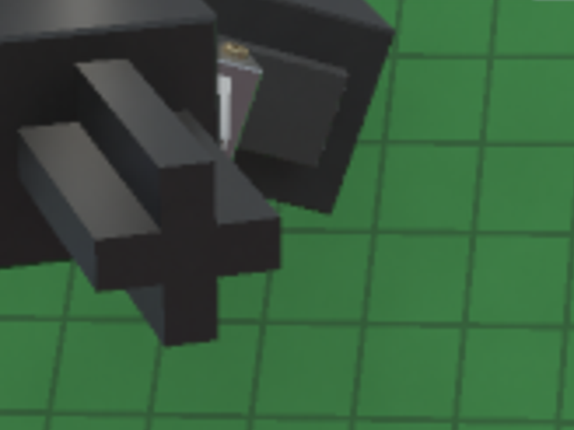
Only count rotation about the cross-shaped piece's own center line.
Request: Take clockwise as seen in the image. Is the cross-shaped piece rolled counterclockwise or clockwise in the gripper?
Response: counterclockwise

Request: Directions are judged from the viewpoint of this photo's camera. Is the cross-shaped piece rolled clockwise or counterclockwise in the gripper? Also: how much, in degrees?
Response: counterclockwise, 21°

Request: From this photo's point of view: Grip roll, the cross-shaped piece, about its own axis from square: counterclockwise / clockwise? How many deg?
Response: counterclockwise, 21°
